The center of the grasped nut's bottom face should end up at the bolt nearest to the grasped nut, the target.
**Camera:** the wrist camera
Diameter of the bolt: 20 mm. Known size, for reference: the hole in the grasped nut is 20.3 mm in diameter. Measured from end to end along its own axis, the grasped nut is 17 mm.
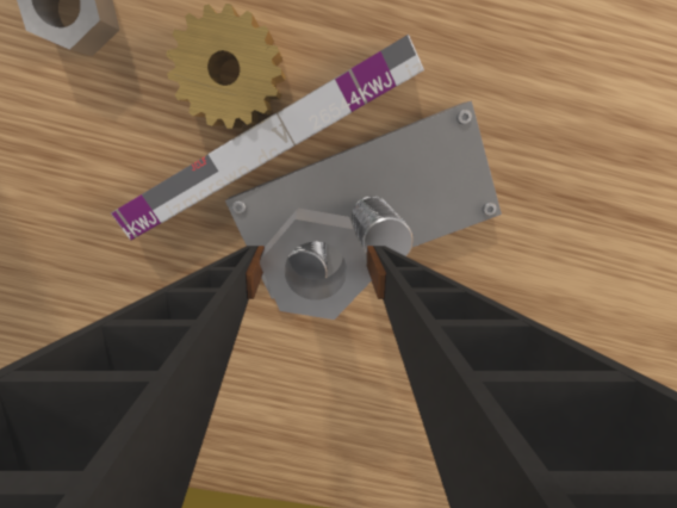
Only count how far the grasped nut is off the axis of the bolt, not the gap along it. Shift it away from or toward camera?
Away
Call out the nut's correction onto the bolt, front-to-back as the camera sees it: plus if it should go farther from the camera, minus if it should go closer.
+10.8 mm
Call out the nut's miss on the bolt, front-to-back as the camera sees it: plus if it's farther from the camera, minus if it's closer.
-10.8 mm
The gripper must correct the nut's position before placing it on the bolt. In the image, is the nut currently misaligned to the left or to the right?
To the right
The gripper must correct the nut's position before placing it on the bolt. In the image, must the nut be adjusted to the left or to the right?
To the left
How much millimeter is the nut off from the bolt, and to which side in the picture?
4.5 mm to the right
